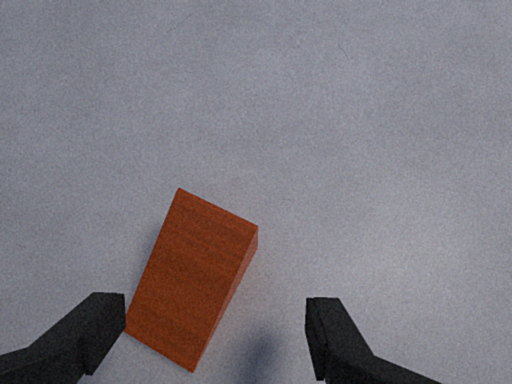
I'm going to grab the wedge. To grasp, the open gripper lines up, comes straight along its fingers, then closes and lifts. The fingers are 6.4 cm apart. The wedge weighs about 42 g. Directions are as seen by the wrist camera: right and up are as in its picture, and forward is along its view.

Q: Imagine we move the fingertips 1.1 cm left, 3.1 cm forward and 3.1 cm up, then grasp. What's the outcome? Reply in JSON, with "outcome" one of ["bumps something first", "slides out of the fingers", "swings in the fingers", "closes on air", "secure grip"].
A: {"outcome": "secure grip"}

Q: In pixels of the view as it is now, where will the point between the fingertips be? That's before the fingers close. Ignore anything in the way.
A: (199, 217)

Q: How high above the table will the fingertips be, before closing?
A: 2.3 cm
